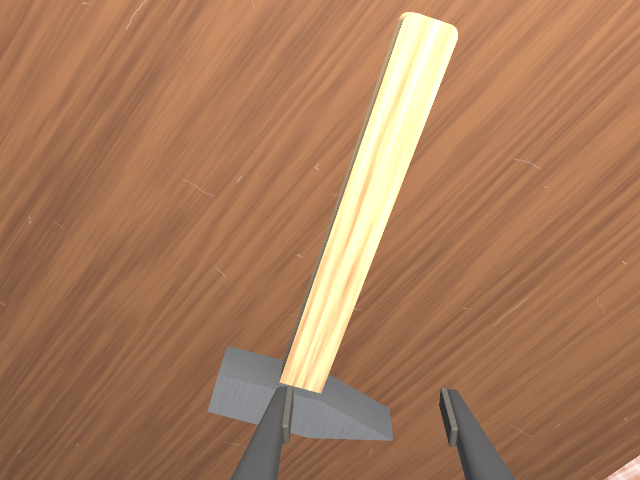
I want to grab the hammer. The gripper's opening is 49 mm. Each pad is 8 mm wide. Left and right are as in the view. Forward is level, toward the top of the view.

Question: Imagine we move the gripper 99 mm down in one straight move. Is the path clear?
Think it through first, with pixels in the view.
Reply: Path of the gripper's tip: [366, 394] to [357, 264]
Height above the table: 117 mm to 18 mm
Nothing is in the way.
Answer: Yes

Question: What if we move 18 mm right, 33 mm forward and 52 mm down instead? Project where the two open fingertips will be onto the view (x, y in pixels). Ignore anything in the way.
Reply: [347, 242] and [470, 243]
